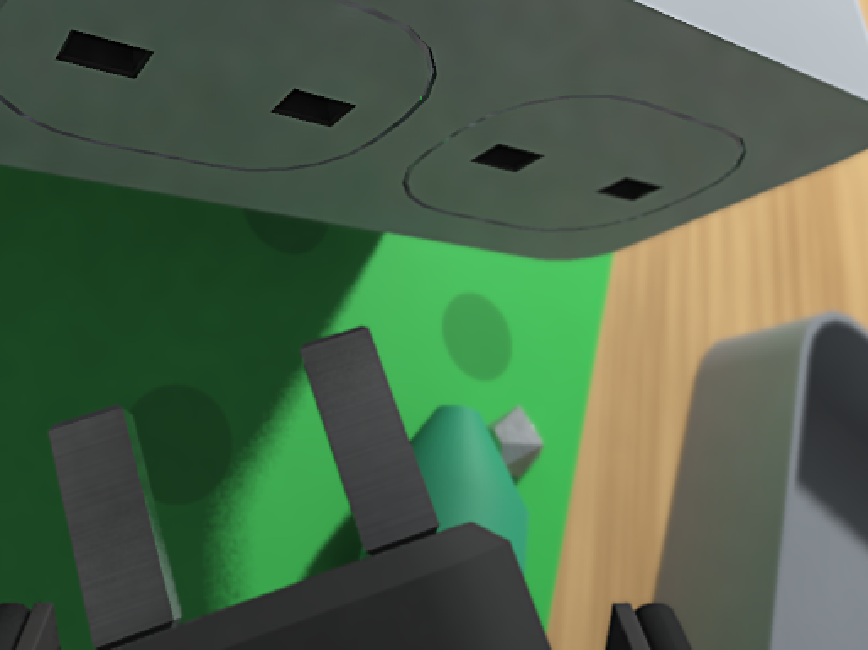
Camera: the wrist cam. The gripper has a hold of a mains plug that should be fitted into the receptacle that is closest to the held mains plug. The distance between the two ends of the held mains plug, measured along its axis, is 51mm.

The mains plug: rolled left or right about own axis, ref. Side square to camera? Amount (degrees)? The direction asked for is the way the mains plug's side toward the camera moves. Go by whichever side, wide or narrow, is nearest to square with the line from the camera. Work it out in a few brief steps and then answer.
Across its tip, its midline runs from (54, 428) to (366, 327)
Square to the camera, that would run from (51, 427) to (365, 330)
So it's rolled about 4° left
=> Left, 4°
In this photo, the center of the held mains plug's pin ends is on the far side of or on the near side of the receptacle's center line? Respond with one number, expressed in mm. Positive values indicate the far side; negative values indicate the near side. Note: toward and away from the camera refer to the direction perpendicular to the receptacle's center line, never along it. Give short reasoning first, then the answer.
Tip at (213, 377), receptacle at (216, 84)
Gap along the axis ≈ 28.5 mm
Pushed straight in, it lands at (211, 92)
Its miss has a component of 9.0 px to the far side
Scale that way ≈ 5.32 px/mm
Offset = 9.0 / 5.32 = 1.7 mm
=> 1.7
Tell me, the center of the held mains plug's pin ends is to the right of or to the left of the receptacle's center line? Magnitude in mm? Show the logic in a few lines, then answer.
Tip at (213, 377), receptacle at (216, 84)
Gap along the axis ≈ 28.5 mm
Pushed straight in, it lands at (211, 92)
Its miss has a component of 4.4 px left
Scale that way ≈ 10.25 px/mm
Offset = 4.4 / 10.25 = 0.4 mm
=> Left, 0.4 mm
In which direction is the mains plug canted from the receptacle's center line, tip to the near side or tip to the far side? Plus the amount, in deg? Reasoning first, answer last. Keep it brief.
If it were straight, the mains plug would be seen about 78° from end-on
It's seen about 76° from end-on
Its rear end leans 78 - 76 = 2° to the near side, so its tip points to the far side
=> Far side, 2°
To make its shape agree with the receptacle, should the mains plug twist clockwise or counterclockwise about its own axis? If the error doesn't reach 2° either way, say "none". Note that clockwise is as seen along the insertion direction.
Clockwise
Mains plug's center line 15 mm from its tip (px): (262, 550)
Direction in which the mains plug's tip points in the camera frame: [-0.32, -0.89, 0.34]
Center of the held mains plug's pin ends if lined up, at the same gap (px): (218, 373)
